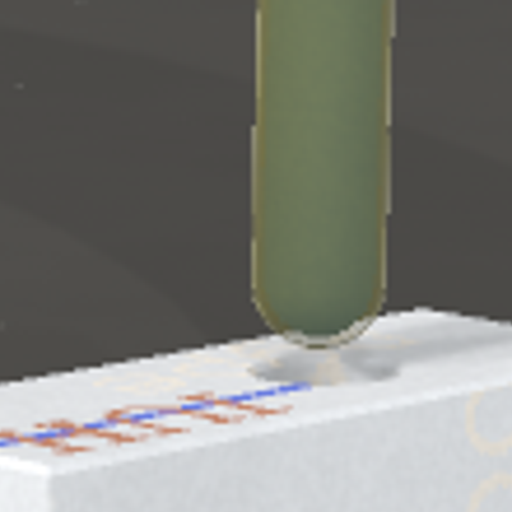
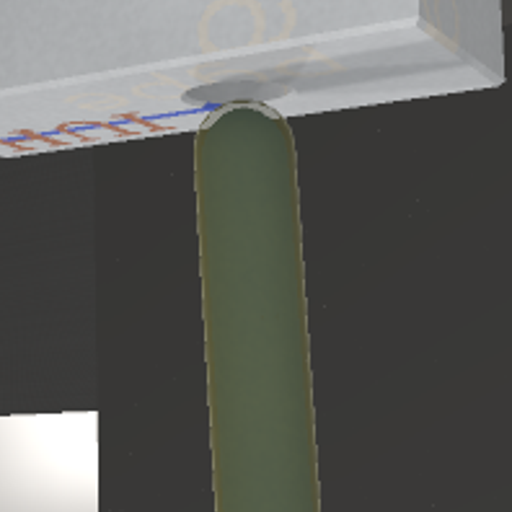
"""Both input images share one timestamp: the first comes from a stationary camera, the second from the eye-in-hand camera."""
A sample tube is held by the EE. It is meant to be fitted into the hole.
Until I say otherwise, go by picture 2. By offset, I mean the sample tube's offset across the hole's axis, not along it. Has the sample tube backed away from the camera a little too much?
No

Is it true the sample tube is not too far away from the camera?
Yes

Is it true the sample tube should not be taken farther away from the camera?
No

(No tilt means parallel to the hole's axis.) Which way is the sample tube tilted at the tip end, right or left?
Left

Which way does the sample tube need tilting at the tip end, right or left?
Right
